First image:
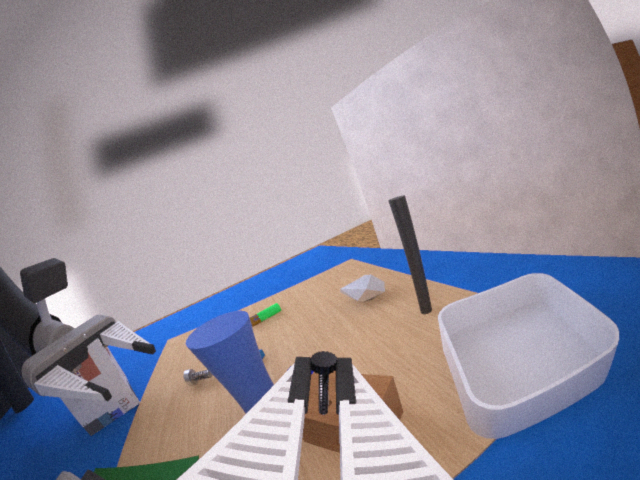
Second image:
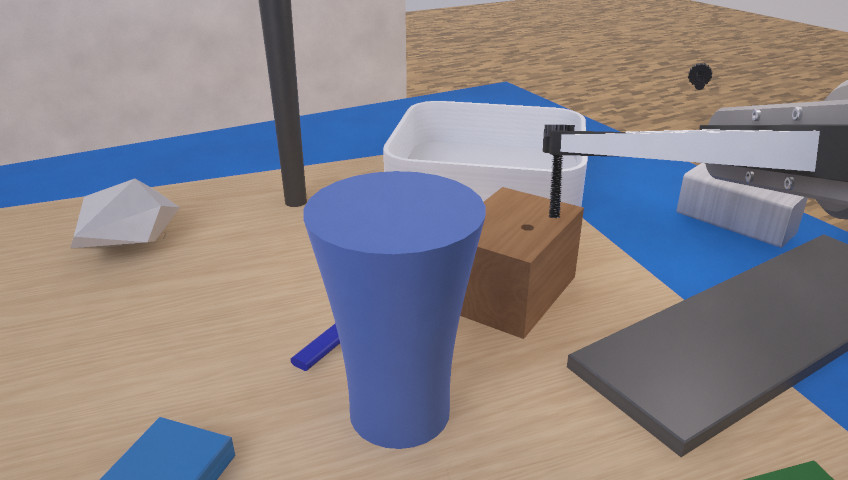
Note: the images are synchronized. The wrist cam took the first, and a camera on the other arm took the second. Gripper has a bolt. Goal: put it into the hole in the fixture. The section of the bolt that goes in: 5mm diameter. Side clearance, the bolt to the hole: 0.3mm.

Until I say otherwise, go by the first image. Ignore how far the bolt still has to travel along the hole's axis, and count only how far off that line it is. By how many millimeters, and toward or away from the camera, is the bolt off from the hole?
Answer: 10 mm toward the camera.

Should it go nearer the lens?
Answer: No

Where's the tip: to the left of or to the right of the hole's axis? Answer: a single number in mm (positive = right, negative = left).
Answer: -4

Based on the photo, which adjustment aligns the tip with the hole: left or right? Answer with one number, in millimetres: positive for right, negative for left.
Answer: 4

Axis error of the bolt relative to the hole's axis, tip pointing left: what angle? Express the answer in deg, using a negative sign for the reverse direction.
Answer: 18

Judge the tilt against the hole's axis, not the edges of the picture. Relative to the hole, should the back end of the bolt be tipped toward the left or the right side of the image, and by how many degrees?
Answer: Toward the left side, 18 degrees

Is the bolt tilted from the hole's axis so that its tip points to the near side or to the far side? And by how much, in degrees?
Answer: 8 degrees to the far side

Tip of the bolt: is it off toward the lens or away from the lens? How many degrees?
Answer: Away from the lens, 8°
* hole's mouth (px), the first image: (327, 403)
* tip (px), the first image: (323, 411)
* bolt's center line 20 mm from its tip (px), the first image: (323, 386)
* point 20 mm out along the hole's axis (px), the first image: (314, 380)
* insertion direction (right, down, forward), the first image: [0.34, 0.92, 0.18]
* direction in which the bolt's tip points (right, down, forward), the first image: [0.00, 0.98, 0.21]
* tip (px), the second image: (554, 217)
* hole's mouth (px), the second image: (527, 227)
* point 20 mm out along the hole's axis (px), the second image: (531, 183)
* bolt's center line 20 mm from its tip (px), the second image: (557, 168)
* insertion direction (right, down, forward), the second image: [0.00, 0.87, 0.49]
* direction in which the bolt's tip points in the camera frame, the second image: [-0.02, 0.99, 0.17]
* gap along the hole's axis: 5 mm
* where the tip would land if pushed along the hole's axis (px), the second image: (553, 228)
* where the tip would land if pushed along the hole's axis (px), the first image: (326, 417)
